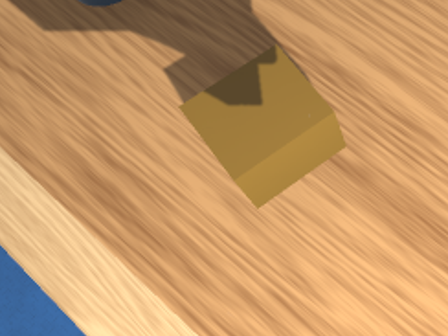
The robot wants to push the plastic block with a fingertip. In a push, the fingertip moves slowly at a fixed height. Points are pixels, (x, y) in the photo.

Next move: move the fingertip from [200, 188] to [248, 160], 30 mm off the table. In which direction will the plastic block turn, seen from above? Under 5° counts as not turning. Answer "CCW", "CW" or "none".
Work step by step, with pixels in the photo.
In the photo, it goes mostly right.
The center of mass is at [266, 127]. Projected to the push's height, it's at [263, 120].
The push's line passes below the center of mass.
Pushing right, below the center of mass, turns it counterclockwise.
Answer: CCW
